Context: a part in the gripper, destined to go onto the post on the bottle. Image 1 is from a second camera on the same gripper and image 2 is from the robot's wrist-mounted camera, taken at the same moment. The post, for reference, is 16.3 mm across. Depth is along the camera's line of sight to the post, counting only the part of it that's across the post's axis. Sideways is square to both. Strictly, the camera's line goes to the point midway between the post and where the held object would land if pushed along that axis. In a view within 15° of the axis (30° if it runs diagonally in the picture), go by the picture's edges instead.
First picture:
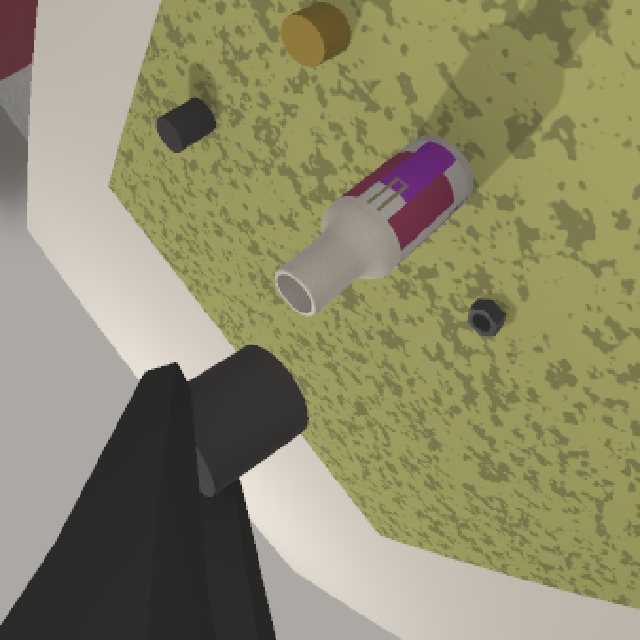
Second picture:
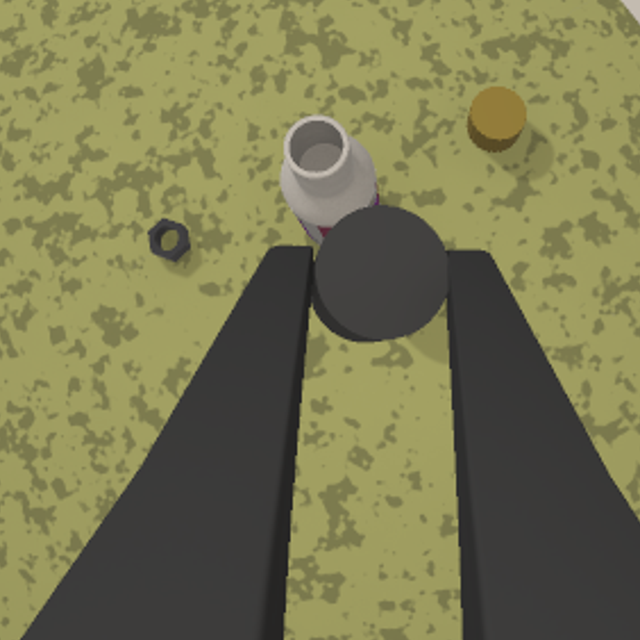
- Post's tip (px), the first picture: (294,293)
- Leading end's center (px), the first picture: (273,389)
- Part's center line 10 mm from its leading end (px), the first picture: (233,416)
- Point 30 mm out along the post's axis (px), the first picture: (213,360)
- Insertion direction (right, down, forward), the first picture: [0.75, -0.59, 0.31]
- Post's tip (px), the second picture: (316,146)
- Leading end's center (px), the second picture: (364,286)
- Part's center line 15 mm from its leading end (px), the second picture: (376,277)
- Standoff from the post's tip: 34.9 mm
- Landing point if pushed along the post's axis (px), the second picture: (372,304)
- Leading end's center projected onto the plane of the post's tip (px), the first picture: (386,287)

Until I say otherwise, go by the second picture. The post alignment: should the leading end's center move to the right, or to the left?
Left

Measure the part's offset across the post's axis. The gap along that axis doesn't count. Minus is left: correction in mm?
-14.1 mm

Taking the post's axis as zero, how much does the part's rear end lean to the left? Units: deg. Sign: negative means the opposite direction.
-10.2

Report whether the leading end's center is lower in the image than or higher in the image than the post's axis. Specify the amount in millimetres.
37.9 mm lower

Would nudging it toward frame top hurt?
No

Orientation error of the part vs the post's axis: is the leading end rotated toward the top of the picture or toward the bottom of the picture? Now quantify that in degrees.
0.8° up

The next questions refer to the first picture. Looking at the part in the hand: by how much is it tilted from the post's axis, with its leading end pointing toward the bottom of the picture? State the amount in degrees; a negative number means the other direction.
7.3
